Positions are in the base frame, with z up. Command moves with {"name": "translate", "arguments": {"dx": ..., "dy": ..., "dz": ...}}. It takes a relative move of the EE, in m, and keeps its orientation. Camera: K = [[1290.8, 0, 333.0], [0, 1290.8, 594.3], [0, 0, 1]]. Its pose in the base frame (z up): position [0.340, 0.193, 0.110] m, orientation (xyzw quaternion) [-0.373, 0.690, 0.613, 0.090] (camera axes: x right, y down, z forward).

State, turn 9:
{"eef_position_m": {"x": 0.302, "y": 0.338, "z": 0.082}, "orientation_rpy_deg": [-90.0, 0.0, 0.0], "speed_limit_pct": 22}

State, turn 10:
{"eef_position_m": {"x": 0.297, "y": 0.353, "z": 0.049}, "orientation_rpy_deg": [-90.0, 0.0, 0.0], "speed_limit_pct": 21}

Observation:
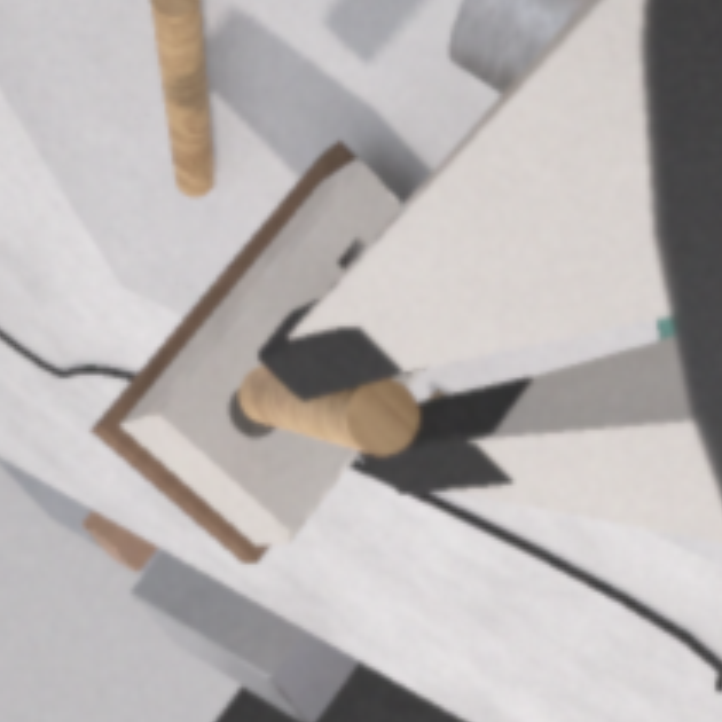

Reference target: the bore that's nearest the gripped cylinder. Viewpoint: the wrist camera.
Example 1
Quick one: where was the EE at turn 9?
{"x": 0.302, "y": 0.338, "z": 0.082}
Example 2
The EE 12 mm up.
{"name": "translate", "arguments": {"dx": 0.000, "dy": 0.000, "dz": 0.012}}
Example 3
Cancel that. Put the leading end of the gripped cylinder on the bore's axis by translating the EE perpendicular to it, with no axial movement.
{"name": "translate", "arguments": {"dx": -0.003, "dy": 0.000, "dz": -0.002}}
